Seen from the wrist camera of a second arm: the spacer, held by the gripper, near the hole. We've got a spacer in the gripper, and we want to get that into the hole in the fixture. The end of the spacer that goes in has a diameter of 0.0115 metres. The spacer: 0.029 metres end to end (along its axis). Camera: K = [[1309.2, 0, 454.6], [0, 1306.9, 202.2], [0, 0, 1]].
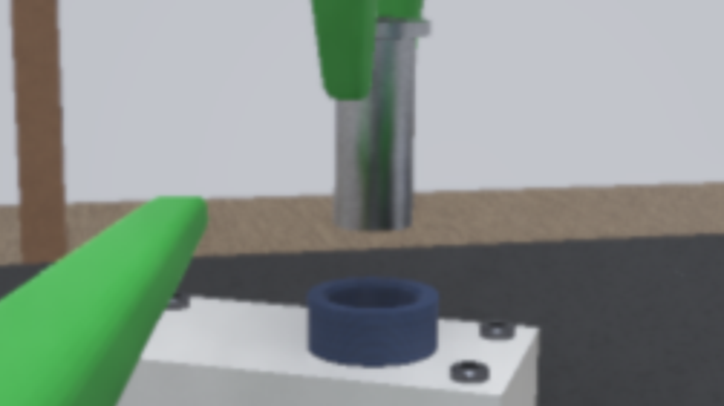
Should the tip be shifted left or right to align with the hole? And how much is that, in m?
0.000 m

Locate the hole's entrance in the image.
[373, 294]

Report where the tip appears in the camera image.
[373, 222]

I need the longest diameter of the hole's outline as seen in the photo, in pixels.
92

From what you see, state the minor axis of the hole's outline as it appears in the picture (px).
25

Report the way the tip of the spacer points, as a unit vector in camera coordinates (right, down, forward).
[-0.03, 0.98, 0.20]

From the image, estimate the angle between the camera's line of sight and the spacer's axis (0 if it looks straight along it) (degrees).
77

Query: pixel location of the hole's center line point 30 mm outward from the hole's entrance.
[375, 91]

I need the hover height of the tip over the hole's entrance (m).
0.011

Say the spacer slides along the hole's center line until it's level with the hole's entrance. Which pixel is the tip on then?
[372, 294]
